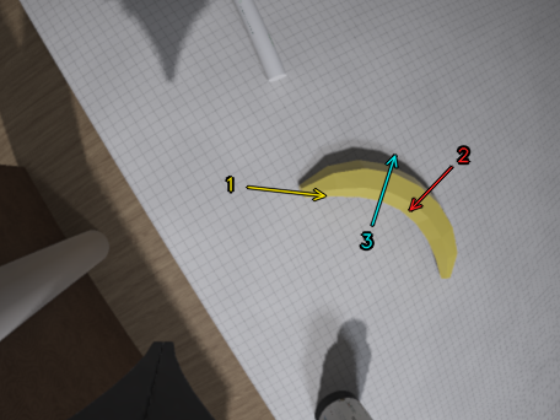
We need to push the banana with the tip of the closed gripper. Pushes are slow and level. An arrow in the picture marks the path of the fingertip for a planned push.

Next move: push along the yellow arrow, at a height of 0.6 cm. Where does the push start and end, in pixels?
From (247, 187) to (324, 195)

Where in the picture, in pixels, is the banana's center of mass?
(402, 204)

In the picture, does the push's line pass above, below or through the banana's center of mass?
Through it

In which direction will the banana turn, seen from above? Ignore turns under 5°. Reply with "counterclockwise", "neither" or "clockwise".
neither
